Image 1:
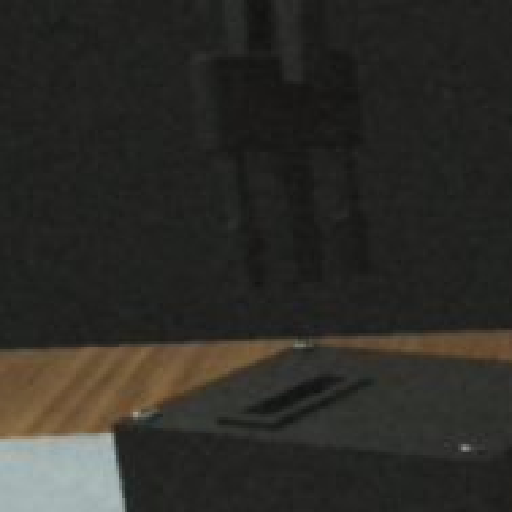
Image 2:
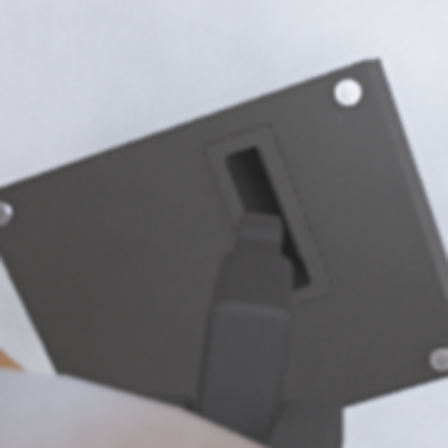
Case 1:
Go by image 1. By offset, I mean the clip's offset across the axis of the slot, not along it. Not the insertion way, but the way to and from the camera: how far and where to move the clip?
5.3 mm closer to the camera

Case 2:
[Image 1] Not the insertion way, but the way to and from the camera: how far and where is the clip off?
5.3 mm too far from the camera

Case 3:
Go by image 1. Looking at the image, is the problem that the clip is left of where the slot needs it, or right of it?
It's right of it.

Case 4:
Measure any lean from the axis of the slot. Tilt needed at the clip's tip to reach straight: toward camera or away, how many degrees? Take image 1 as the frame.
Away, 11°

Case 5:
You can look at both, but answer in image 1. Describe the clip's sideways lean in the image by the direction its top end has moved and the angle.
Left, 2°

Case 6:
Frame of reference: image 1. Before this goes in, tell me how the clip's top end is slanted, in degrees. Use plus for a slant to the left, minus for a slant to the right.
+2°
